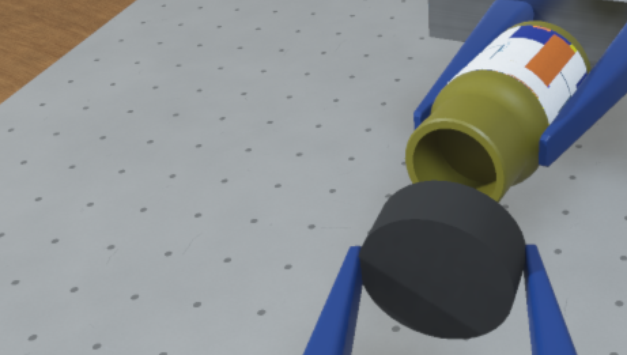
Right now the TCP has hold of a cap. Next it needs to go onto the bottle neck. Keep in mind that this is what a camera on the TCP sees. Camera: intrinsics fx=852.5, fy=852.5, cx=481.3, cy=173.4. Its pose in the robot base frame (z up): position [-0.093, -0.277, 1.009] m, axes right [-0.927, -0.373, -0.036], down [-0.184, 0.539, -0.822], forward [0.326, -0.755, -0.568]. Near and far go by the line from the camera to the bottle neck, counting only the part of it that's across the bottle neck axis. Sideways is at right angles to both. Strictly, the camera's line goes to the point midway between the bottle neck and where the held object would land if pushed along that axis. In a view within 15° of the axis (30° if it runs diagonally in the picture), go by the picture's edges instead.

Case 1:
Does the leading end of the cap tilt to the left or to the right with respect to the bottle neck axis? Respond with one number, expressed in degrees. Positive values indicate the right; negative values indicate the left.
-10
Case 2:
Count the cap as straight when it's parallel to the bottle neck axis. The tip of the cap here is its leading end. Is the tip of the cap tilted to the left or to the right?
The tip is tilted to the left.
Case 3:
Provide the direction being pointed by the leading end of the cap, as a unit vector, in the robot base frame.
[0.13, -0.99, 0.03]
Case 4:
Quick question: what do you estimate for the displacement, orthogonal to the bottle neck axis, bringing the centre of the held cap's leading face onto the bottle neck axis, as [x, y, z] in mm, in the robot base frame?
[9.1, -0.3, 2.7]
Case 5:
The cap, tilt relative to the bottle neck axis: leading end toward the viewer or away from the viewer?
toward
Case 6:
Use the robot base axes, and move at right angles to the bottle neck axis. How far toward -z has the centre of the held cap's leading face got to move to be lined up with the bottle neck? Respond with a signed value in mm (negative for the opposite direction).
-2.7
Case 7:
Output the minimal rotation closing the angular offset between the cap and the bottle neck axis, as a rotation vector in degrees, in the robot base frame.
[7, 1, -8]
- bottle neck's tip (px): (453, 169)
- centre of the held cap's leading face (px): (451, 241)
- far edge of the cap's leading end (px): (416, 281)
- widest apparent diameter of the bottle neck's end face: 107 px
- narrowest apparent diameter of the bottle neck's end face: 85 px
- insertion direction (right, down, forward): [0.37, -0.46, 0.81]
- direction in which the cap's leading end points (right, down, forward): [0.24, -0.59, 0.77]
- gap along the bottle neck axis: 21.9 mm
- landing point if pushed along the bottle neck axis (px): (492, 188)
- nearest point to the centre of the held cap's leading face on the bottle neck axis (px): (409, 220)
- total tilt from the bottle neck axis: 11°
